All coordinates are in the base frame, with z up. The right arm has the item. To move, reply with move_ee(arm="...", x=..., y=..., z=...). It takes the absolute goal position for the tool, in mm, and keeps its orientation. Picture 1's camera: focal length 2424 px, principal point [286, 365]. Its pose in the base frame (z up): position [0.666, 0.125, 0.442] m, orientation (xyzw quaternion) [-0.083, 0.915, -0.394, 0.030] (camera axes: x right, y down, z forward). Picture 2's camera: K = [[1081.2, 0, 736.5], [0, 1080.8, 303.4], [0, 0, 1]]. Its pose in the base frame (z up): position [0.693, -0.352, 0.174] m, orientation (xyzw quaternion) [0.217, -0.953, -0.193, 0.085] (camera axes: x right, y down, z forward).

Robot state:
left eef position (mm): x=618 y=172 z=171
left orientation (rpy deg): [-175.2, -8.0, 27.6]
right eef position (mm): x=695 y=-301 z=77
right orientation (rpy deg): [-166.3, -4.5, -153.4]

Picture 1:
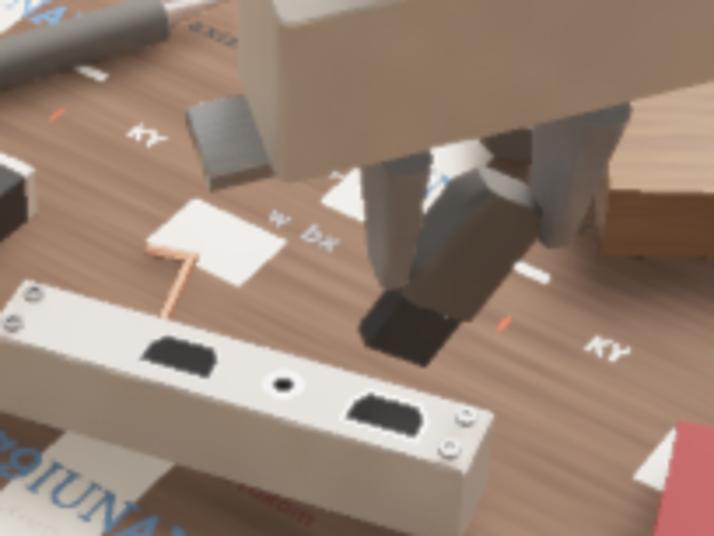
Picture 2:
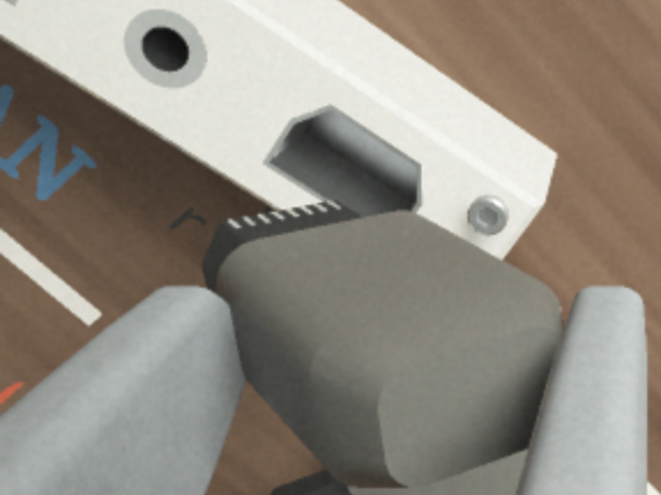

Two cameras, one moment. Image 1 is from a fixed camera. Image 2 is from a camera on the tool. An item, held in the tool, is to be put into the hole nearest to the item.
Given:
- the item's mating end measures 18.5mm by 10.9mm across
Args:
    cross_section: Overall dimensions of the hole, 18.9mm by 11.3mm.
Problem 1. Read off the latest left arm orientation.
[-175.2, -8.0, 27.6]
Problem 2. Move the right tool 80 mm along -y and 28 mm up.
move_ee(arm="right", x=695, y=-381, z=105)
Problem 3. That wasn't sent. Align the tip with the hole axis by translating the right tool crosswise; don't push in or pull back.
move_ee(arm="right", x=695, y=-304, z=77)
